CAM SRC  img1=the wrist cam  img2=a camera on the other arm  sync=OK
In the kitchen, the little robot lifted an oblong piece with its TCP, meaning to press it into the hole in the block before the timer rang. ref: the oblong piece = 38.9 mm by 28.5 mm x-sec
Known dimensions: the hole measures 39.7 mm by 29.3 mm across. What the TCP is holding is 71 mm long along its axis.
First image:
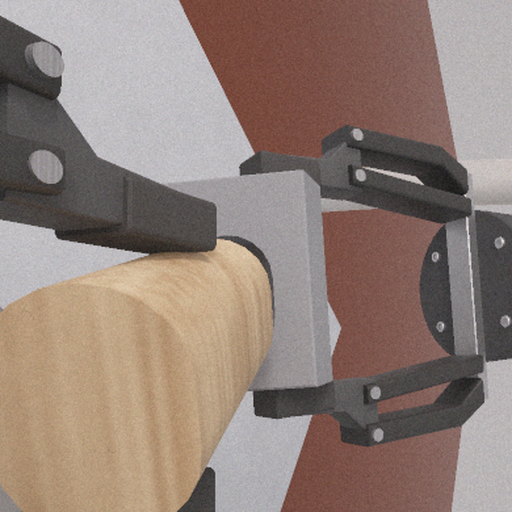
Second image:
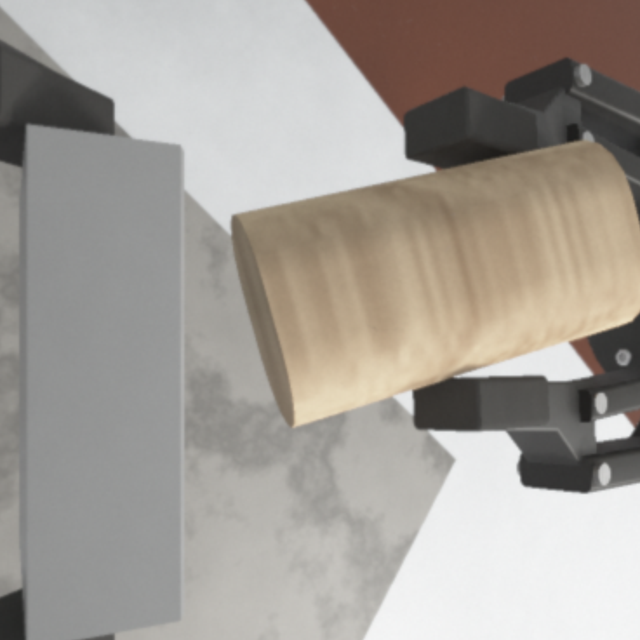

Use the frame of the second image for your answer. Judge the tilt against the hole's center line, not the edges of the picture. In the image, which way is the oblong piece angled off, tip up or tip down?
Tip down
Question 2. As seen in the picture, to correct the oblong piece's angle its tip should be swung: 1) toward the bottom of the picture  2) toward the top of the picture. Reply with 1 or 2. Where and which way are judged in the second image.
2
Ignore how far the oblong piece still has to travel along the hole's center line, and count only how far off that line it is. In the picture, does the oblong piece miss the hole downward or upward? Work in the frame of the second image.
It misses upward in the picture.
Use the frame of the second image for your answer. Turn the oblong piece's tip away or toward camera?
toward
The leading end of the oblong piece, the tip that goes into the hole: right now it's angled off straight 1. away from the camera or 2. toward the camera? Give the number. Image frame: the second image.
1
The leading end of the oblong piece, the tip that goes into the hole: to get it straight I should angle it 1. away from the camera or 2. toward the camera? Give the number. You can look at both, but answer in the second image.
2
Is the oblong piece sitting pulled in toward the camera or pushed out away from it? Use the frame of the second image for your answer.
Pulled in toward the camera, 5.2 mm.
